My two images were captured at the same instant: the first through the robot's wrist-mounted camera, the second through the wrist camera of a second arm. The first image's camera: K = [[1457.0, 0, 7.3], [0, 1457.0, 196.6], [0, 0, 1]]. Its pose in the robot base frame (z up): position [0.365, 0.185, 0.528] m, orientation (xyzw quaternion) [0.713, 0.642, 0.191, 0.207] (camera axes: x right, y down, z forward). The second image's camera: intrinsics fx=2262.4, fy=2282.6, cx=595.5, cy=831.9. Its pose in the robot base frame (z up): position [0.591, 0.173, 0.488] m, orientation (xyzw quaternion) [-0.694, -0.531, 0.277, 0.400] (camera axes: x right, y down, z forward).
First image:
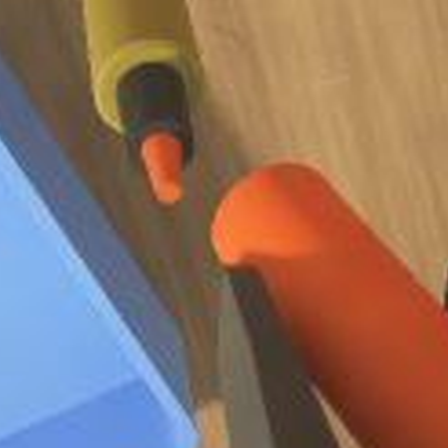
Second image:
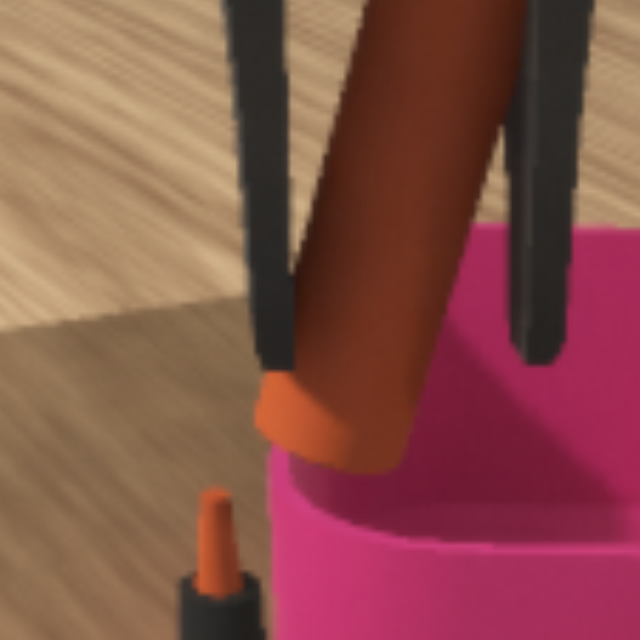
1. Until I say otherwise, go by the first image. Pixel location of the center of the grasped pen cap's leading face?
(271, 217)
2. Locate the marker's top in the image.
(169, 192)
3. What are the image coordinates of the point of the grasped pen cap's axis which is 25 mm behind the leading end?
(421, 399)
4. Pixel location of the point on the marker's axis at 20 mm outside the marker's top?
(195, 333)
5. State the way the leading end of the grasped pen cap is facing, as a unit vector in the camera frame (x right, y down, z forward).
[-0.29, -0.51, 0.81]
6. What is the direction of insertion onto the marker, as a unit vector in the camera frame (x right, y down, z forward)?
[-0.01, -0.54, 0.84]
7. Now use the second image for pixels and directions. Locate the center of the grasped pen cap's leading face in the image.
(327, 441)
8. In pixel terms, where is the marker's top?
(214, 494)
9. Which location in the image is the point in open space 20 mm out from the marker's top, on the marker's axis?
(201, 224)
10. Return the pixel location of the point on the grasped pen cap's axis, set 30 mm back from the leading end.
(443, 33)
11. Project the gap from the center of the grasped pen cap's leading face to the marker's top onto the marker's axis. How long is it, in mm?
3.9 mm
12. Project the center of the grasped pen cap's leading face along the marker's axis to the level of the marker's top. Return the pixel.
(328, 490)
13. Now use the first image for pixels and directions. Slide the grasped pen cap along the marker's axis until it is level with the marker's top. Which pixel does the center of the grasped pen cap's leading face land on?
(264, 193)
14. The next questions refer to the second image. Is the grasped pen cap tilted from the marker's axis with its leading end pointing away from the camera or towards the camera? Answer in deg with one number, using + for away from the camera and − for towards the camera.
-1
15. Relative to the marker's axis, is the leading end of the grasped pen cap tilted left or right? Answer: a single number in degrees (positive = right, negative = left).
-16
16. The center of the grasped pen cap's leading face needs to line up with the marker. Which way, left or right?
left
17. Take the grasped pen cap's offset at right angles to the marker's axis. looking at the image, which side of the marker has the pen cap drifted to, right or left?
right
